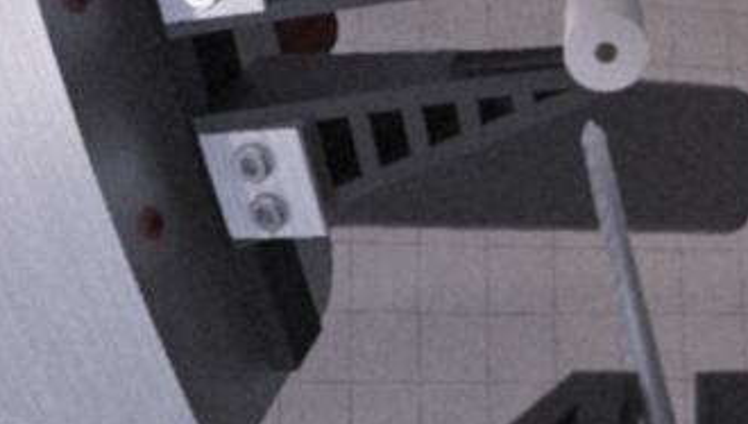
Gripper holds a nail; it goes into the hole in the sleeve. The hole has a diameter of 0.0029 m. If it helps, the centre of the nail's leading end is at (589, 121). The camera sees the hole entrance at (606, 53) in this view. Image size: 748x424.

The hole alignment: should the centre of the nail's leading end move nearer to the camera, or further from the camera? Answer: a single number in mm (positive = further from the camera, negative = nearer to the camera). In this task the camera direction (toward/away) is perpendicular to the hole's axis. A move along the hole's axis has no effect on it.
-3.2
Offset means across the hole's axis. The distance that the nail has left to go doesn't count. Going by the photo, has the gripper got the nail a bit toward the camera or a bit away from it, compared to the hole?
A bit away from the camera, 3.2 mm.
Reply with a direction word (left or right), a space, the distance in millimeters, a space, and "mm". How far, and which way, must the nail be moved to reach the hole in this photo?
right 2.1 mm
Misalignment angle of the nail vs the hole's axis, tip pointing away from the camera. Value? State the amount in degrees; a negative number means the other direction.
0
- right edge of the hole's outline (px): (618, 52)
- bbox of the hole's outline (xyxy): [594, 42, 618, 63]
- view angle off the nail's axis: 27 degrees
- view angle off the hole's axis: 23 degrees
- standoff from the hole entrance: 11.6 mm
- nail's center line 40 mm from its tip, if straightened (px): (594, 350)
